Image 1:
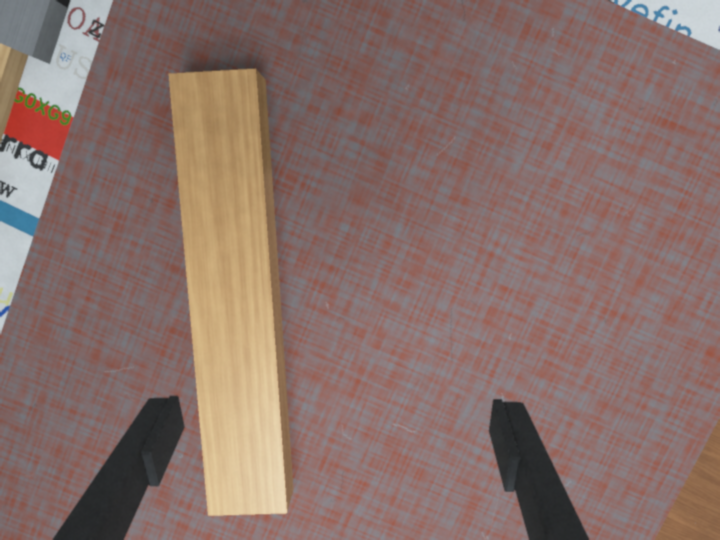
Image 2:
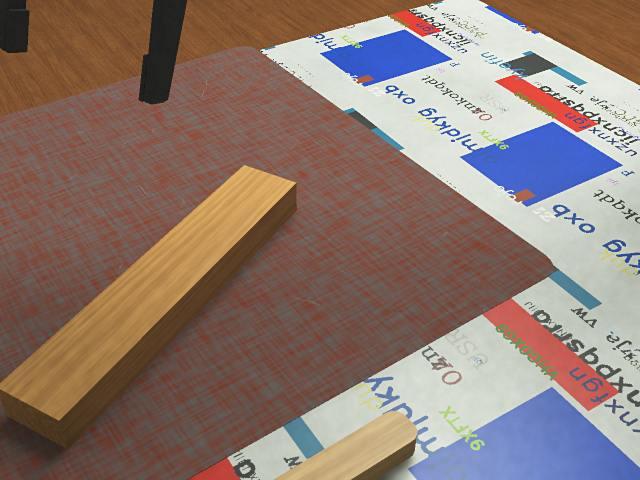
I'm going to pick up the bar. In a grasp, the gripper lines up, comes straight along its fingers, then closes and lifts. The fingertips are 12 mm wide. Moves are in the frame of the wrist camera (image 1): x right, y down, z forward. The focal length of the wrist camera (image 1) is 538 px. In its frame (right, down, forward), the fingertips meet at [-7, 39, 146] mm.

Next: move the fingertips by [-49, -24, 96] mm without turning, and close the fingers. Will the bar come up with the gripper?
Yes.

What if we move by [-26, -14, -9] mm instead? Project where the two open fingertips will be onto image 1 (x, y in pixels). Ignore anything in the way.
[68, 365] and [394, 368]

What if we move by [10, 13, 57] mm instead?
[259, 405] and [480, 407]

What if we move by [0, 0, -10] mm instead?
[169, 420] and [499, 424]
